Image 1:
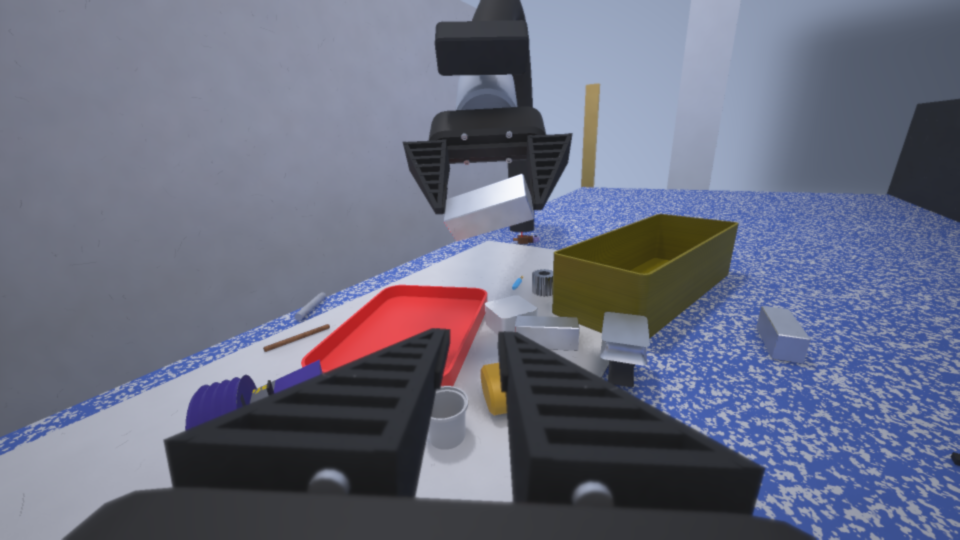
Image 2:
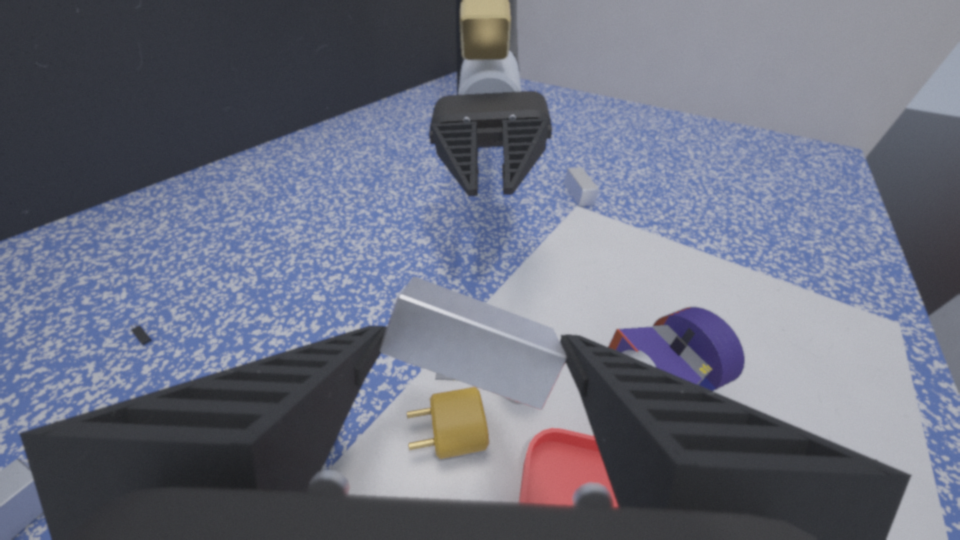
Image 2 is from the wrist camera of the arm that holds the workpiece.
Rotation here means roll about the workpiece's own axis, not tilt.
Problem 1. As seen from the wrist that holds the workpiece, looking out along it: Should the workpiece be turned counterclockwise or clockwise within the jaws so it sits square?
Counterclockwise
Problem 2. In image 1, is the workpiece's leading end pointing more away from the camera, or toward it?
Toward
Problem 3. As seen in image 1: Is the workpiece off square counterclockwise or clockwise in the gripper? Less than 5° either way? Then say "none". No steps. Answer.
Counterclockwise
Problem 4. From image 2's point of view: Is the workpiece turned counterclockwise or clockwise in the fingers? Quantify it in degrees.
18.8° clockwise
